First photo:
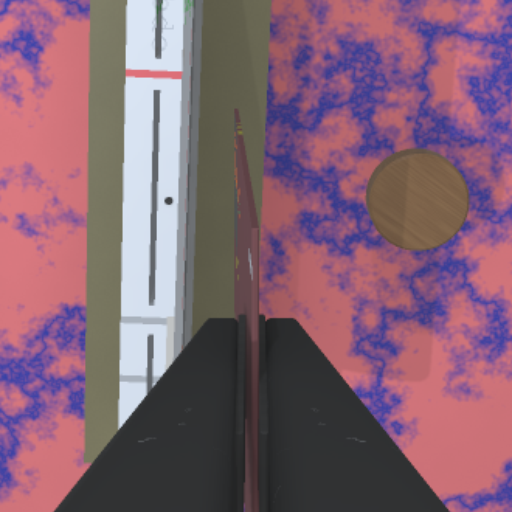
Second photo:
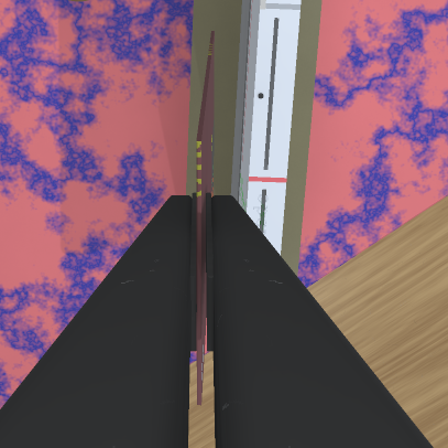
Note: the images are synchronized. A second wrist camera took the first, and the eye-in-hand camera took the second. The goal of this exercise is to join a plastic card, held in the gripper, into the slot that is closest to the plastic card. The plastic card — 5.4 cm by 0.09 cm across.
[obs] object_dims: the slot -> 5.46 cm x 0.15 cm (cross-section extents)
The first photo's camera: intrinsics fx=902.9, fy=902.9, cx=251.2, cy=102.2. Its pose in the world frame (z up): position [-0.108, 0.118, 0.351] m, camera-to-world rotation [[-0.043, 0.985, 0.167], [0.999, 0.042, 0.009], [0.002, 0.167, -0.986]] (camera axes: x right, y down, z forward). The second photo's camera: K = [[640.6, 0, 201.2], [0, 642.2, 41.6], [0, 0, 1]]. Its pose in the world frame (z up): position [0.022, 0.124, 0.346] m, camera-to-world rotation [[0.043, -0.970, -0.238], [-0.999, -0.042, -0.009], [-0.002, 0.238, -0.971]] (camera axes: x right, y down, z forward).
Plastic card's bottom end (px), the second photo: (212, 115)
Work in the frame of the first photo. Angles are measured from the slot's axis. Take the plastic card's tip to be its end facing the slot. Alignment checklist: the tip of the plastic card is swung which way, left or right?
left
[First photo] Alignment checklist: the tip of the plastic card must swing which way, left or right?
right
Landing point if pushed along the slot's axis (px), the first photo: (237, 202)
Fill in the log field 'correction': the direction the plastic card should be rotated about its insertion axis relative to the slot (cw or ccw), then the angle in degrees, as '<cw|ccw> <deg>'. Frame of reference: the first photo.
cw 2
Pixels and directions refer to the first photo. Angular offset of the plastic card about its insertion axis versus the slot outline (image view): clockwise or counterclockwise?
counterclockwise
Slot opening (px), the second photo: (271, 96)
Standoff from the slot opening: 20.6 mm
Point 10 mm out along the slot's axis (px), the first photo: (149, 211)
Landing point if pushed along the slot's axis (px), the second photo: (211, 94)
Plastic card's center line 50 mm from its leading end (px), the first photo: (244, 318)
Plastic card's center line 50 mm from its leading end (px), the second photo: (206, 189)
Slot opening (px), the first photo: (154, 200)
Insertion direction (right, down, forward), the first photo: [0.00, -0.17, 0.99]
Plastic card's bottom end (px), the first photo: (236, 228)
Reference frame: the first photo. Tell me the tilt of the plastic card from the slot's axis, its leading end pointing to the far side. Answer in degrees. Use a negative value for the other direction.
1
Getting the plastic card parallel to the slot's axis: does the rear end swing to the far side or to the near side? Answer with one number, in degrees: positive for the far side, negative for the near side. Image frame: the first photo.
1
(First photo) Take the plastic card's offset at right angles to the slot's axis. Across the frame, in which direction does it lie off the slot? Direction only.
right
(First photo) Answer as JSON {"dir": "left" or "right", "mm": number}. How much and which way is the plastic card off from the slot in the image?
{"dir": "right", "mm": 20.0}
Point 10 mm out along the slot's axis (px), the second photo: (274, 105)
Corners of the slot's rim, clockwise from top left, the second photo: (274, 20), (278, 20), (268, 167), (263, 167)
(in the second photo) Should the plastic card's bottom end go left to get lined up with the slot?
No
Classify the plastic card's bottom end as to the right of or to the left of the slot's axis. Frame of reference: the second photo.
Left
